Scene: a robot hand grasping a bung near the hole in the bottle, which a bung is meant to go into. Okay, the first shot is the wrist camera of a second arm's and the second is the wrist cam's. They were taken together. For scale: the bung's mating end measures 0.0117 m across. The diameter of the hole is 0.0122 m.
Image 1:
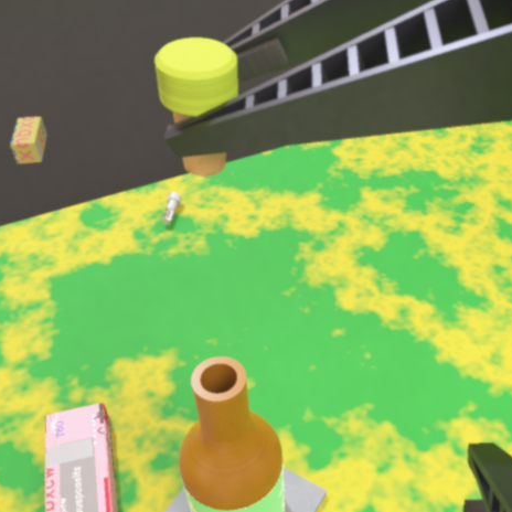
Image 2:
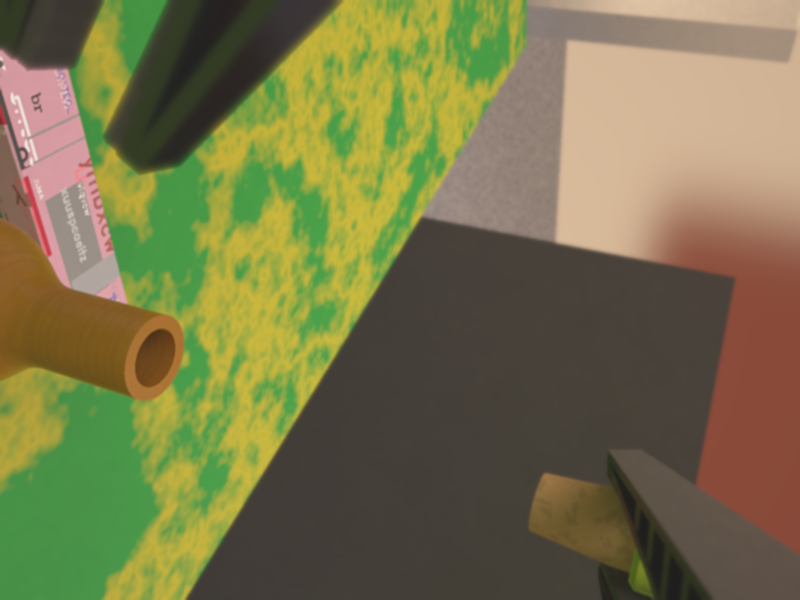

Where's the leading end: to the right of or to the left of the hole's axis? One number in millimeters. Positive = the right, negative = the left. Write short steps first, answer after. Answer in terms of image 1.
Leading end at x=205, y=164, hole at x=218, y=378
Gap along the axis ≈ 79.9 mm
Pushed straight in, it lands at x=231, y=370
Its miss has a component of 13.6 px to the right
Scale that way ≈ 3.09 px/mm
Offset = 13.6 / 3.09 = 4.4 mm
Answer: 4.4

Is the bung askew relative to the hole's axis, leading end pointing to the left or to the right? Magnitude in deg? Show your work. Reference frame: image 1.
Leading end at x=205, y=164
20 mm back along its center line: x=198, y=82
If it were straight, that would be at x=194, y=82
The difference has a component of 3.5 px to the right
At about 4.86 px/mm, that's 3.5 / 4.86 = 0.7 mm
Its tail end leans asin(0.7 / 20) = 2° that way, so its leading end points to the left
Answer: 2° left

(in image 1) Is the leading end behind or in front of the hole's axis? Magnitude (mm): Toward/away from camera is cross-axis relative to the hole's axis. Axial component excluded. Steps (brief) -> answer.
Image 1: leading end at x=205, y=164, hole at x=218, y=378
Image 2: leading end at x=538, y=501, hole at x=155, y=357
Let g be the gap along the axis, d the offset away from image 1's camera, and s the offset to the right in image 1
s ≈ 4.4 mm
In image 1 it looks 49.4 mm out along the axis: 0.6 g + 0.8 d - 0.01 s = 49.4
In image 2 it looks 4.5 mm across the axis (down is positive): 0.75 d + 0.67 s = 4.5
Solving: g = 79.6 mm, d = 2.1 mm
Answer: 2.1 mm behind

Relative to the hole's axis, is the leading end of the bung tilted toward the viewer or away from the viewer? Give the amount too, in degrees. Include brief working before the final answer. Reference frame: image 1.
If it were straight, the bung would be seen about 56° from end-on
It's seen about 55° from end-on
Its tail end leans 56 - 55 = 1° toward the viewer, so its leading end points away from the viewer
Answer: 1° away
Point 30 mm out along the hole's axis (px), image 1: x=209, y=316
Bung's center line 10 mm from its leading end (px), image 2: x=599, y=521
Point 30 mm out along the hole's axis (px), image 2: x=285, y=396
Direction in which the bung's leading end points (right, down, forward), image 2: [-0.90, -0.22, 0.38]
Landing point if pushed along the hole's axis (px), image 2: x=142, y=378
